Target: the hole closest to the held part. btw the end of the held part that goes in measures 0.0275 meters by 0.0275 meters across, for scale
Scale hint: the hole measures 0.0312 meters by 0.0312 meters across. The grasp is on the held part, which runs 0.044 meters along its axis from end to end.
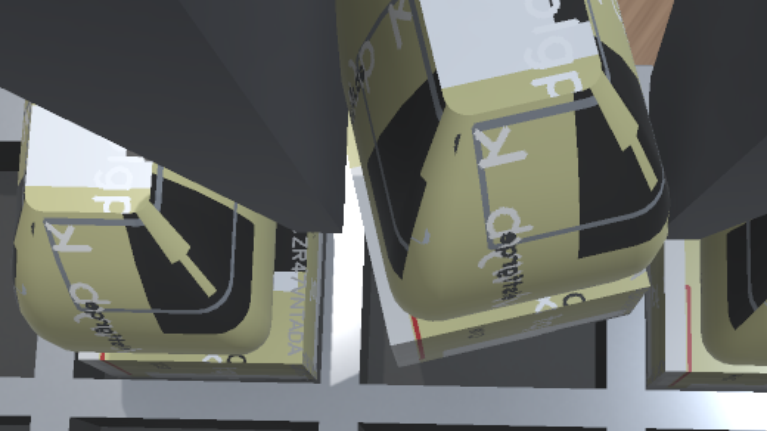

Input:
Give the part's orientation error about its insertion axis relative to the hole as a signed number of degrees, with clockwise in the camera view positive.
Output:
-14°
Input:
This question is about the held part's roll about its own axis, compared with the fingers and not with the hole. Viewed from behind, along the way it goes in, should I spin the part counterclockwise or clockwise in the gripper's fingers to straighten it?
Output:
clockwise
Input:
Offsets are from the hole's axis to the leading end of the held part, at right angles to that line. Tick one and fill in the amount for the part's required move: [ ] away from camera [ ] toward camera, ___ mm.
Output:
Toward camera, 1.4 mm
